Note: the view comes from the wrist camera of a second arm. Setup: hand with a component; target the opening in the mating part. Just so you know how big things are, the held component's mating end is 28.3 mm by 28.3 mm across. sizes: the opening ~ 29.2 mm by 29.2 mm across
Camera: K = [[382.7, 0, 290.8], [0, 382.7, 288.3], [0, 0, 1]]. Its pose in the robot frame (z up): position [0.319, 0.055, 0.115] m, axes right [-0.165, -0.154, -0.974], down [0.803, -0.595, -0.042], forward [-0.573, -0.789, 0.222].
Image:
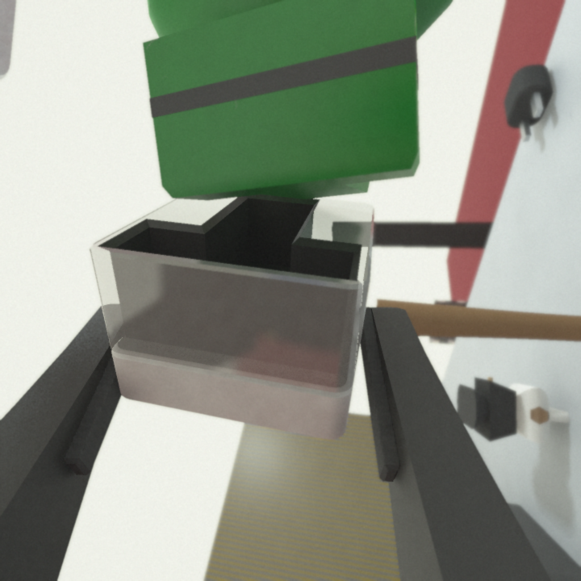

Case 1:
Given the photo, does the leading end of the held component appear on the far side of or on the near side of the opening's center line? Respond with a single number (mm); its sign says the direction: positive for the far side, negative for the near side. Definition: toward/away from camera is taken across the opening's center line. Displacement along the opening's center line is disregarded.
-1.7
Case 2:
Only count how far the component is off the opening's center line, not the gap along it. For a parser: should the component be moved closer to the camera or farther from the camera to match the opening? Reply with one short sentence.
It should be moved farther from the camera.
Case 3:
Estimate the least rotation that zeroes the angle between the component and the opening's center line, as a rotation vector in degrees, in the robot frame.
[-9, -7, -17]
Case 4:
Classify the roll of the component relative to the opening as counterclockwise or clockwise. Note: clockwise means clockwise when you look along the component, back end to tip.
clockwise
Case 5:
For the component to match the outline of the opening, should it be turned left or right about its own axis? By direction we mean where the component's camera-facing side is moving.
right
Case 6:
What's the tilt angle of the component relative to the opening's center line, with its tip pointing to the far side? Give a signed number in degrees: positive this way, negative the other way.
-19
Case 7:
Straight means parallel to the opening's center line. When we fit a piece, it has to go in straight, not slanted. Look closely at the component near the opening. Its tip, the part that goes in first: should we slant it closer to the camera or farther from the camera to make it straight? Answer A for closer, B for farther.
B
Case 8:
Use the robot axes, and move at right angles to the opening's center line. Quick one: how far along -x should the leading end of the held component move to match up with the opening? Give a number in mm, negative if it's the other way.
0.3
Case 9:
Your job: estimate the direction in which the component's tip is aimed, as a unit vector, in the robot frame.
[0.68, -0.73, -0.09]
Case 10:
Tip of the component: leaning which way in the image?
Right
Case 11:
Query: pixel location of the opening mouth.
x=258, y=221
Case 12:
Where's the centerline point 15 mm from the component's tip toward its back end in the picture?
x=305, y=75
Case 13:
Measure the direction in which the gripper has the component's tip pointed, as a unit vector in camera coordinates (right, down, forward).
[0.08, 0.98, 0.16]
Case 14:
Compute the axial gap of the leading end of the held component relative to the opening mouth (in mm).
5.1
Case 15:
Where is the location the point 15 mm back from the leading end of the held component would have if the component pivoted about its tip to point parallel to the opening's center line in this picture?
x=322, y=67
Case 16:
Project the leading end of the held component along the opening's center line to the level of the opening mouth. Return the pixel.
x=310, y=227
